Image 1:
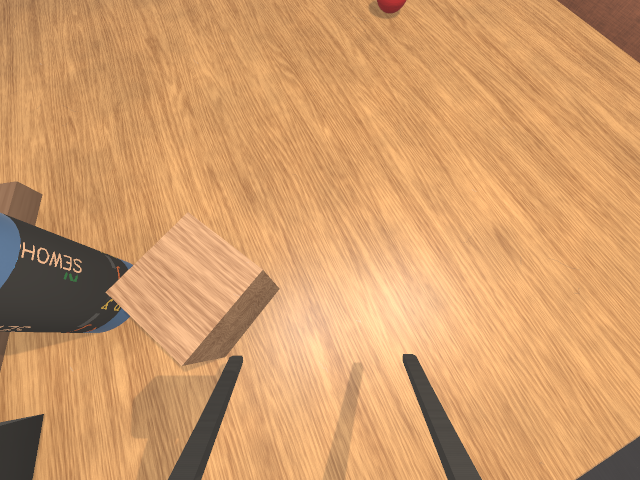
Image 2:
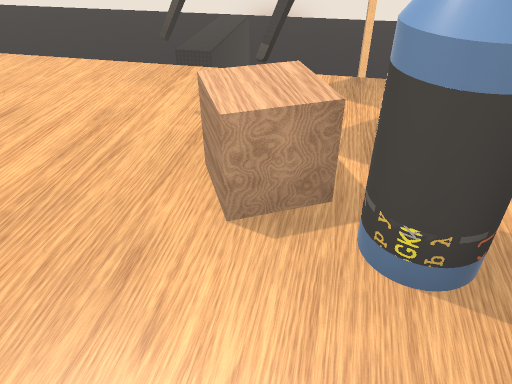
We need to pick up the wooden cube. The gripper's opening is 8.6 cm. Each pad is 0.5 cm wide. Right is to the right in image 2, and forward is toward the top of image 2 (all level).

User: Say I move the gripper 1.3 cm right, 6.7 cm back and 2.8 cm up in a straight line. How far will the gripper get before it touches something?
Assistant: All the way
